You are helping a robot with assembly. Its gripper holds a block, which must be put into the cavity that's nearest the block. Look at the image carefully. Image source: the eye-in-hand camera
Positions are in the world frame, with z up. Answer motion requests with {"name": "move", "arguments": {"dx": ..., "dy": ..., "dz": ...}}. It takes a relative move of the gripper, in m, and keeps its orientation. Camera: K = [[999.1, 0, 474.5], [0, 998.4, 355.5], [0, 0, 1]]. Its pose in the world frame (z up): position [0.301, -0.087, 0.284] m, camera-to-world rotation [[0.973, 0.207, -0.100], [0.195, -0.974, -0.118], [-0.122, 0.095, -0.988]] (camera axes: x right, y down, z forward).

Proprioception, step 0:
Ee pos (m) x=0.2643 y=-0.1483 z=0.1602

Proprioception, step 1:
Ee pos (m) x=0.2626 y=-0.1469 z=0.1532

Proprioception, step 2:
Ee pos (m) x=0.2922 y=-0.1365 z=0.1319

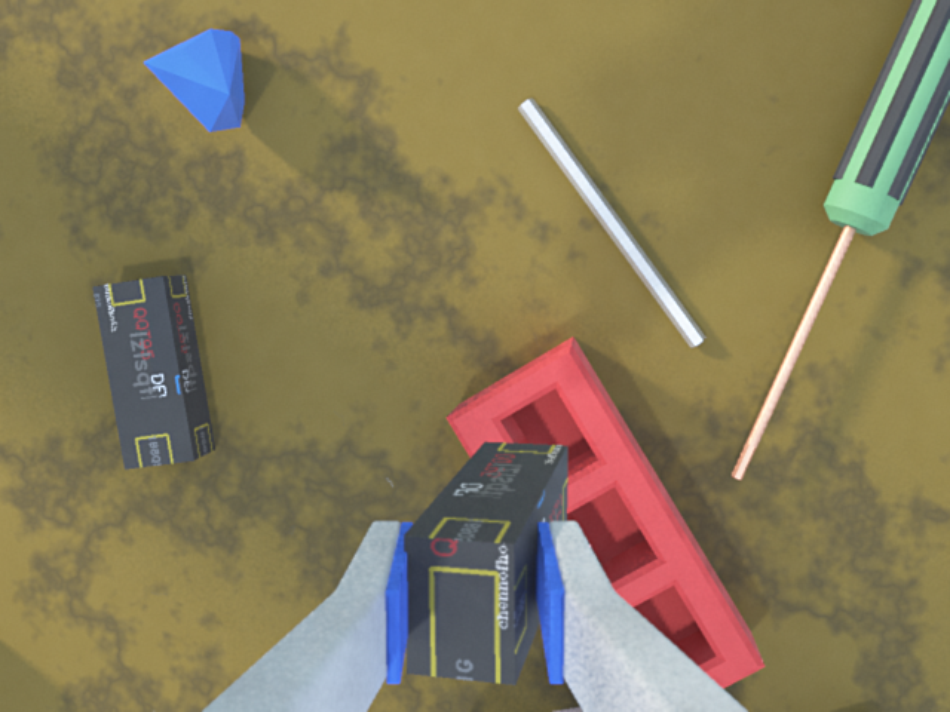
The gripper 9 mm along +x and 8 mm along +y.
{"name": "move", "arguments": {"dx": 0.0090, "dy": 0.0080, "dz": 0.0000}}
